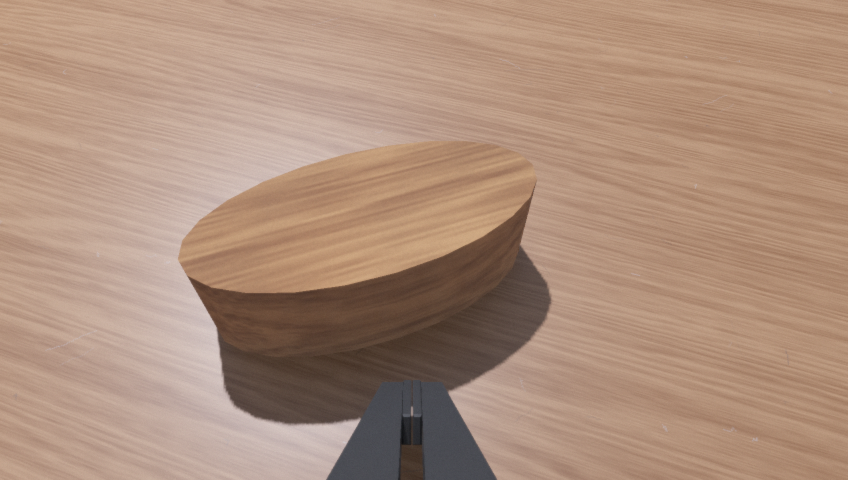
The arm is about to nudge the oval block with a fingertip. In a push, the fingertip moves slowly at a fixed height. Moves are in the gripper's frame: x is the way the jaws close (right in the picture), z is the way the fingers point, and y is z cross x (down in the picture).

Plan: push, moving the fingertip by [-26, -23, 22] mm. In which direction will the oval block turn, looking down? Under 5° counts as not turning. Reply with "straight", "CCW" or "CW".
CW

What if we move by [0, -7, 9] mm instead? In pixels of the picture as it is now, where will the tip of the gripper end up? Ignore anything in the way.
[412, 357]

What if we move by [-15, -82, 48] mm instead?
[369, 107]

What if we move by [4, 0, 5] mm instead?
[425, 386]
